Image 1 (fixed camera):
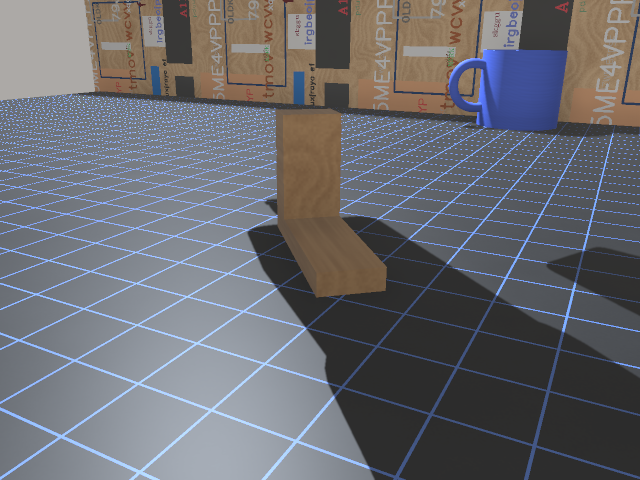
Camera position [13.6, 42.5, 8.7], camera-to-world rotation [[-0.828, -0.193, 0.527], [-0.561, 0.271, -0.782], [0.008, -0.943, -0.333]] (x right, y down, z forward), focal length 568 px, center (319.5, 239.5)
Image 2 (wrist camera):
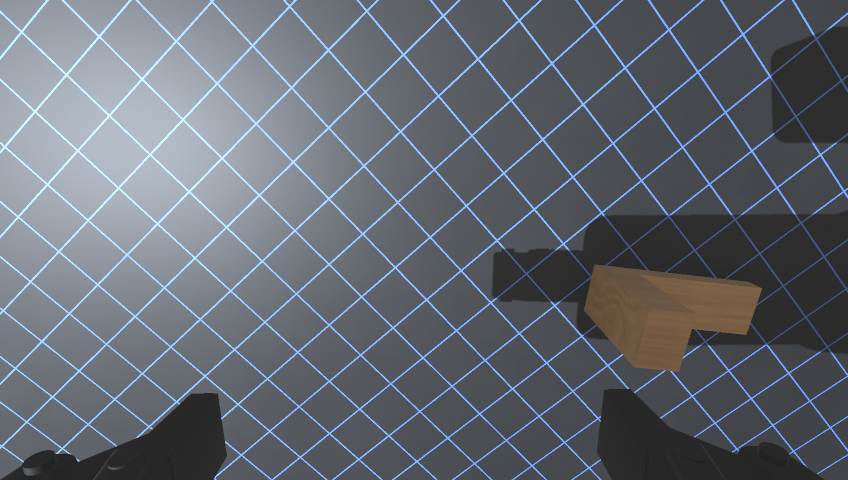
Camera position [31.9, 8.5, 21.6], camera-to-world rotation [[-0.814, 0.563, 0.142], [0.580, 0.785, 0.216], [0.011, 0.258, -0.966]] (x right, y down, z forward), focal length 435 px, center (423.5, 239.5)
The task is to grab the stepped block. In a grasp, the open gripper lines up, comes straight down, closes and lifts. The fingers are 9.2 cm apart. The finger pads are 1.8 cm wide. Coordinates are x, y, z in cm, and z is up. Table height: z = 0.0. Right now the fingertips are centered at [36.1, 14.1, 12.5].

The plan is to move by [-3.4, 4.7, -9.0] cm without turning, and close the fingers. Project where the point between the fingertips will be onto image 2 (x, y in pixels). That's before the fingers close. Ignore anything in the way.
[536, 326]

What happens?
A finger hits the stepped block on the way in.

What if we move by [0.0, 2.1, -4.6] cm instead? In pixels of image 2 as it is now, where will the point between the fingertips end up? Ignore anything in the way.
[448, 378]

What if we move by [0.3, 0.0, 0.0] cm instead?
[401, 430]

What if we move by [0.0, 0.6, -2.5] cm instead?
[424, 382]

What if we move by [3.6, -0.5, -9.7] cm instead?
[347, 317]

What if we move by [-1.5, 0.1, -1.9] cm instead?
[457, 354]

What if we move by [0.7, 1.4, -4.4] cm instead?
[421, 376]
